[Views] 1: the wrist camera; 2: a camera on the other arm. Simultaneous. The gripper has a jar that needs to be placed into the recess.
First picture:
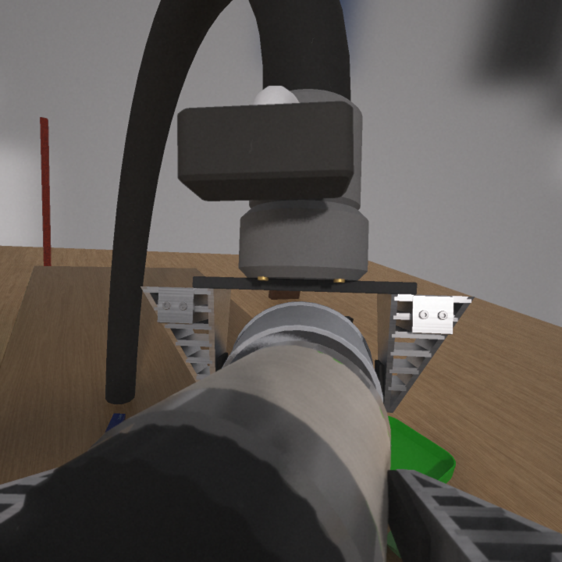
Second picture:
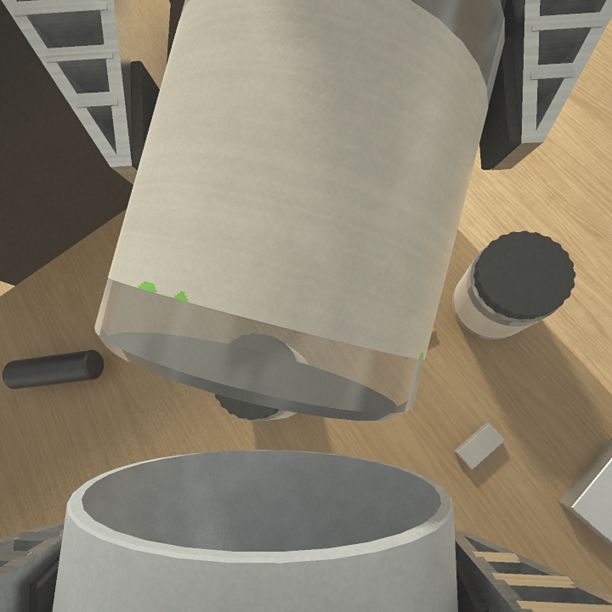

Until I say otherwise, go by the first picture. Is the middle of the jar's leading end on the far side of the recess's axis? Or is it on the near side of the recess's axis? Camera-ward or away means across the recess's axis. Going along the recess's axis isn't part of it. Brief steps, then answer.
The first picture: leading end at [300, 425], recess at [297, 406]
The second picture: leading end at [259, 368], recess at [268, 480]
Let g be the gap along the axis, d the offset away from the first picture's camera, and s the offset to the right in the first picture
s ≈ 2.1 mm
In the first picture it looks 6.7 mm out along the axis: 0.5 g + 0.86 d - 0.01 s = 6.7
In the second picture it looks 22.2 mm out along the axis: 0.97 g + 0.23 d + 0.04 s = 22.2
Solving: g = 24.3 mm, d = -6.3 mm
=> near side

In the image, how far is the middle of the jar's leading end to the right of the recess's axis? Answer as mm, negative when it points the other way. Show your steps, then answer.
Leading end at [300, 425], recess at [297, 406]
Gap along the axis ≈ 24.3 mm
Pushed straight in, it lands at [302, 394]
Its miss has a component of 4.7 px right
Scale that way ≈ 2.23 px/mm
Offset = 4.7 / 2.23 = 2.1 mm
=> 2.1

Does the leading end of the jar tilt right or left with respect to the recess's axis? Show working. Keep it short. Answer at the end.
Leading end at [300, 425]
50 mm back along its center line: [246, 509]
If it were straight, that would be at [292, 547]
The difference has a component of 49.4 px left
At about 4.12 px/mm, that's 49.4 / 4.12 = 12.0 mm
Its tail end leans asin(12.0 / 50) = 14° that way, so its leading end points right
=> right

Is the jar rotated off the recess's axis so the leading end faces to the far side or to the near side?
far side
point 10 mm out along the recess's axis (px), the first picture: [295, 419]
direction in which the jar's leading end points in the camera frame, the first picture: [0.32, -0.02, 0.95]
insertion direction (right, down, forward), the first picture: [0.09, -0.18, 0.98]
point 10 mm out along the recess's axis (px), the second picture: [270, 433]
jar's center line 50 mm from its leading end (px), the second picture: [316, 149]
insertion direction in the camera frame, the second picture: [-0.03, 0.98, -0.19]
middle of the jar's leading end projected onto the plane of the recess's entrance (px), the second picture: [253, 487]

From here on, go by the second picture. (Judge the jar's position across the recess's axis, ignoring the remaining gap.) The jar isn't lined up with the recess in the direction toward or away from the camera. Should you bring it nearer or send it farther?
Farther

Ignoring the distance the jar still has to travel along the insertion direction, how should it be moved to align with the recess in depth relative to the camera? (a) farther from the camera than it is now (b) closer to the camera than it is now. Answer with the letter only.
a

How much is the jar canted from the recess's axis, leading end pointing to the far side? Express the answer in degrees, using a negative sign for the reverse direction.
11

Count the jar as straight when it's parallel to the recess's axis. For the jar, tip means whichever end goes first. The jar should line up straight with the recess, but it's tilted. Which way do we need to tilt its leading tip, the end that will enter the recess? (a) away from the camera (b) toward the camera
b
